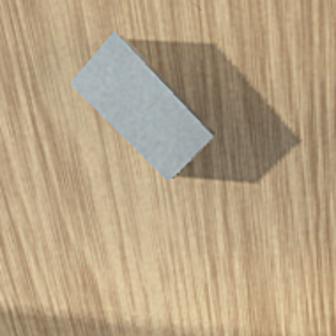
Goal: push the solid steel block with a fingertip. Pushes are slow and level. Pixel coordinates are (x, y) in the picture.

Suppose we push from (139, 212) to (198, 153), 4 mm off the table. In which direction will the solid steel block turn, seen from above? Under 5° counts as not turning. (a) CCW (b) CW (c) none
a
